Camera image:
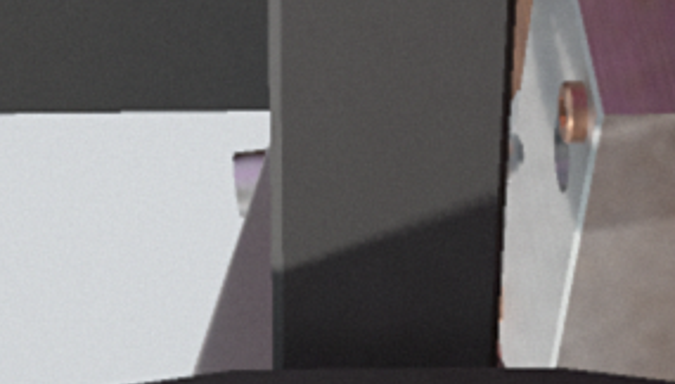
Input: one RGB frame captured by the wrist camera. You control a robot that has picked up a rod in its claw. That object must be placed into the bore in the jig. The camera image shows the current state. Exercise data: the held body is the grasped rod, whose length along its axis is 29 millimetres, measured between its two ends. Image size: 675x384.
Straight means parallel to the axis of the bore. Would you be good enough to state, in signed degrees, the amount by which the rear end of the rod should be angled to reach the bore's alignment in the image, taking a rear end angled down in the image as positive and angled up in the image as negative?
-6°

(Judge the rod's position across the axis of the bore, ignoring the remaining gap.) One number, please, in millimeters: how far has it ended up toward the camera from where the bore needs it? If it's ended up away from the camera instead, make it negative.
+4 mm

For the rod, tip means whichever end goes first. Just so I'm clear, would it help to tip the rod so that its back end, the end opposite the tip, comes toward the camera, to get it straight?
Yes

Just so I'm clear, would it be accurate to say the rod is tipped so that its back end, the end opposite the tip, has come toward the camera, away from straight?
No

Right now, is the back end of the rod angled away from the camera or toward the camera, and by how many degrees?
Away from the camera, 3 degrees
